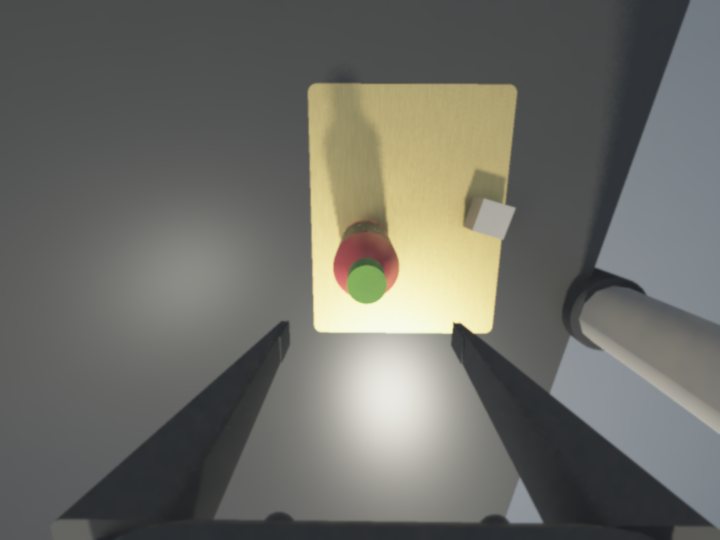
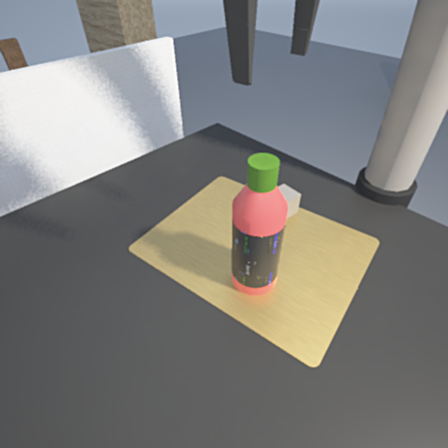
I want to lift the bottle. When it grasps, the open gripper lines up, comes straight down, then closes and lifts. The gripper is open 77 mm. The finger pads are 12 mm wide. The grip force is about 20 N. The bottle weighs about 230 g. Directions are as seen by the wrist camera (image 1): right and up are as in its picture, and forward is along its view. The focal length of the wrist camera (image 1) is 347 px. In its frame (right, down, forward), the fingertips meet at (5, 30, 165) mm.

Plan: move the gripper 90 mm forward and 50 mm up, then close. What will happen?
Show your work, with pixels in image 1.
Open fingertips: (314, 242) and (419, 243)
Their height above the table: 144 mm
Way in: clear.
Between the pads: nothing. They close 6 mm to the side of it.
Answer: The fingers miss it, and close on air.

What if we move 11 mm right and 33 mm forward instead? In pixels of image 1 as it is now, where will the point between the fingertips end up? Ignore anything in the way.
(387, 322)

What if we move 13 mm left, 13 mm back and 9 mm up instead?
(342, 318)

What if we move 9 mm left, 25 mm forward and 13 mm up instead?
(353, 300)

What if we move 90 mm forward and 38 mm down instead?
(366, 362)
